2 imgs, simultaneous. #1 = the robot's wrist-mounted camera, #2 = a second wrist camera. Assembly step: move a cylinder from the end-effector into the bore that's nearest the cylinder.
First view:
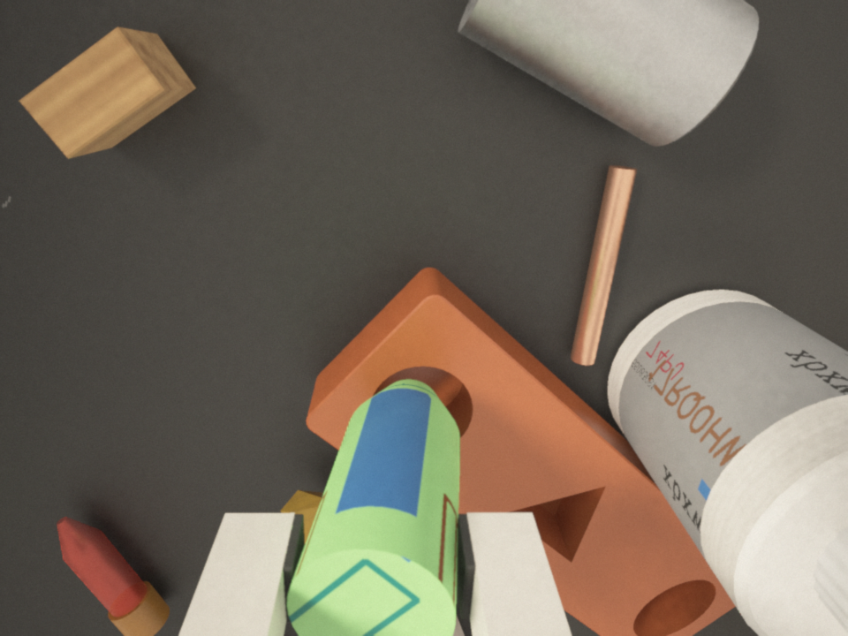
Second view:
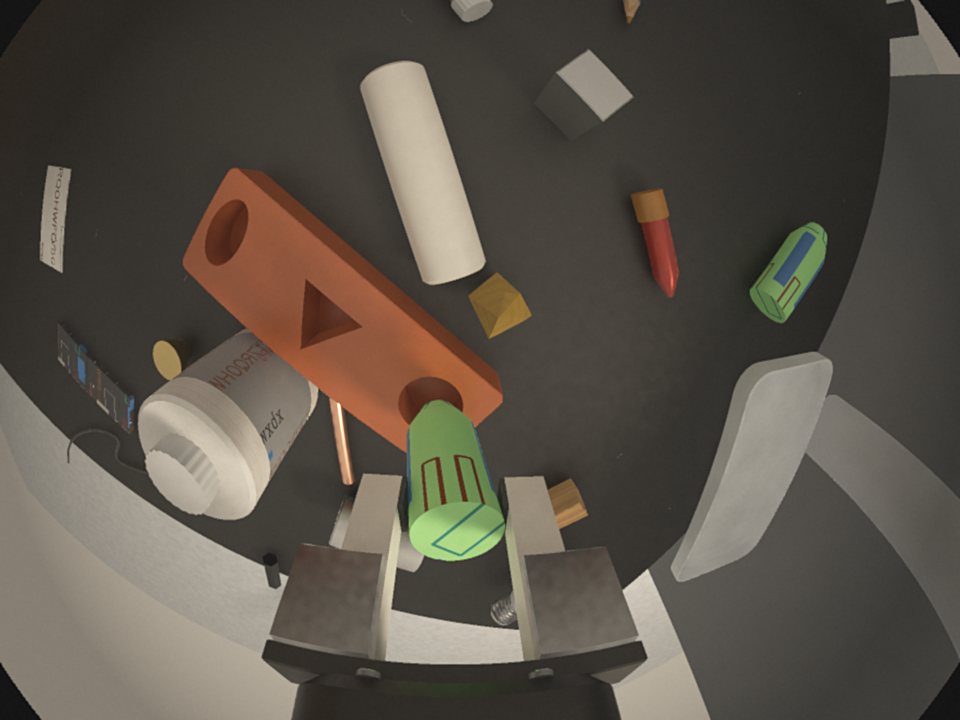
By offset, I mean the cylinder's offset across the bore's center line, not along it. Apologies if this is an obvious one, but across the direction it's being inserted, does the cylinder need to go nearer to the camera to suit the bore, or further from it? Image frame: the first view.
further

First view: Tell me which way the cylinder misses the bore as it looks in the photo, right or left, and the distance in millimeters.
Left, 3.2 millimeters

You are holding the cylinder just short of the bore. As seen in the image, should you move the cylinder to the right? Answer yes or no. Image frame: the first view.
Yes

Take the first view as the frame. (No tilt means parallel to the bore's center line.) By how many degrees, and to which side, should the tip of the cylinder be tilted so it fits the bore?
7° to the left

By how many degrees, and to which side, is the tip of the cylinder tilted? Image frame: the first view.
7° to the right

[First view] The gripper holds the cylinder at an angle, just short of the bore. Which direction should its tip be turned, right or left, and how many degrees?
Left, 7 degrees
